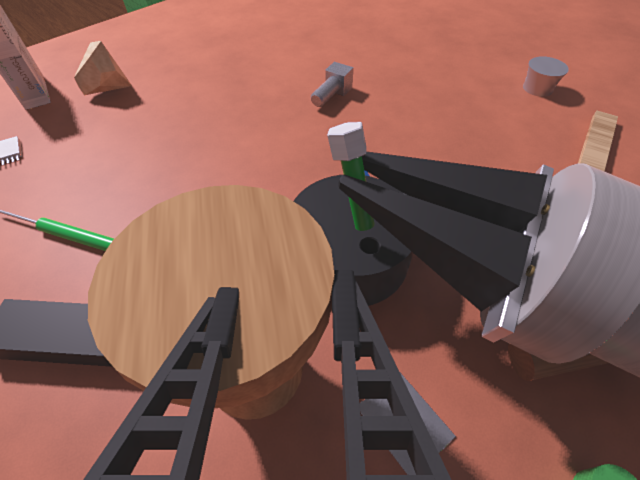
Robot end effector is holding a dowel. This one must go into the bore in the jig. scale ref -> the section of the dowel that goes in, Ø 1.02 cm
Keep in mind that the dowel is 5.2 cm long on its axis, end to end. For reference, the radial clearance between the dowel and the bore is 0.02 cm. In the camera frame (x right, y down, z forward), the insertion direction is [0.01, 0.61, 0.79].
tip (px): [364, 225]
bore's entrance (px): [370, 245]
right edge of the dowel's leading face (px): [374, 224]
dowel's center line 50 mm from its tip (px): [345, 131]
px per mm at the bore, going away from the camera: 1.5
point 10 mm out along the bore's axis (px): [371, 234]
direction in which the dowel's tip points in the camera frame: [0.23, 0.84, 0.49]
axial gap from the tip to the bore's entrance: 12.6 mm
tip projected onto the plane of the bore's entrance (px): [363, 240]
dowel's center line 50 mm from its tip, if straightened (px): [374, 149]

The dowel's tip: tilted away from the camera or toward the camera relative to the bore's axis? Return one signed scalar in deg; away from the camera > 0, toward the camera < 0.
-20

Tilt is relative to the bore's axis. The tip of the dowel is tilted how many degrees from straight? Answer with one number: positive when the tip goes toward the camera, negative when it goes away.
+20°

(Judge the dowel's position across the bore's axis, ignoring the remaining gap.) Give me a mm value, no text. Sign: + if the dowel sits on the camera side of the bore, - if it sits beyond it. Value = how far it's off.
-2.7

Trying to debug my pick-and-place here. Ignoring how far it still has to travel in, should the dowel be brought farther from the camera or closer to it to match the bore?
Closer

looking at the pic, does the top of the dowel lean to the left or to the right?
left
